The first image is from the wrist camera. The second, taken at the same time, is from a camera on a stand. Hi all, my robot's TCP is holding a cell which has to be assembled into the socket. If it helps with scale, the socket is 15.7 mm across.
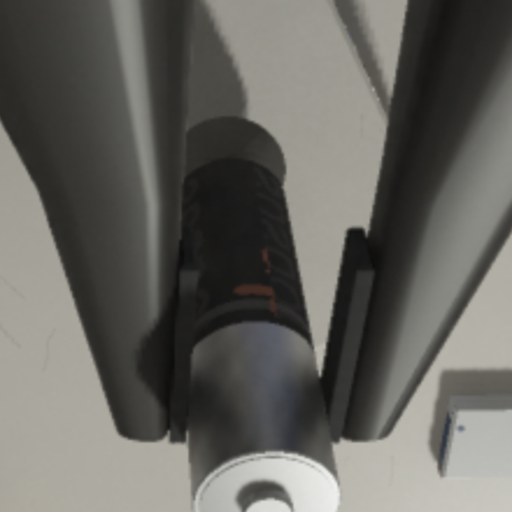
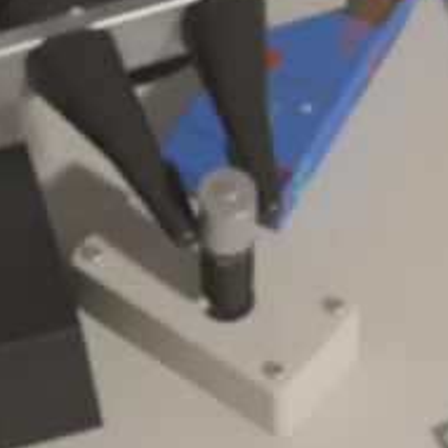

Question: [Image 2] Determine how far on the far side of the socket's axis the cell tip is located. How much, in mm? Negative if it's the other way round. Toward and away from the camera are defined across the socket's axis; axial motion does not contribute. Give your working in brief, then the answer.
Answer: Image 2: leading end at (227, 286), socket at (227, 299)
Image 1: leading end at (228, 206), socket at (224, 175)
Let g be the gap along the axis, d the offset away from image 2's camera, and s the offset to the right in image 2
s ≈ 0.2 mm
In image 2 it looks 3.3 mm out along the axis: 0.57 g + 0.82 d = 3.3
In image 1 it looks 3.8 mm out along the axis: 0.43 g - 0.79 d + 0.44 s = 3.8
Solving: g = 7.0 mm, d = -0.9 mm
Answer: -0.9
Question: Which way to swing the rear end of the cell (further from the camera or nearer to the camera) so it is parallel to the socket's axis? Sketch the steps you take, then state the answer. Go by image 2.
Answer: If it were straight, the cell would be seen about 35° from end-on
It's seen about 27° from end-on
Its rear end leans 35 - 27 = 8° nearer to the camera, so its leading end points further from the camera
Answer: further
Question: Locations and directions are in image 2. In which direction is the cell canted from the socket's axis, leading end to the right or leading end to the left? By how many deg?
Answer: 2° left
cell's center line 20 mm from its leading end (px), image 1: (241, 308)
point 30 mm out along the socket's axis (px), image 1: (245, 294)
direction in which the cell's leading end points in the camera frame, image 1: [0.00, -0.72, 0.69]
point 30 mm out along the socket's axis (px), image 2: (221, 233)
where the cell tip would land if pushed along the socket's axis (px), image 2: (228, 301)
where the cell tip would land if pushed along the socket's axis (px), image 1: (223, 181)
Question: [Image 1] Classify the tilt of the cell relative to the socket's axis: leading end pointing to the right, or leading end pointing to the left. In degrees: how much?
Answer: 1° right
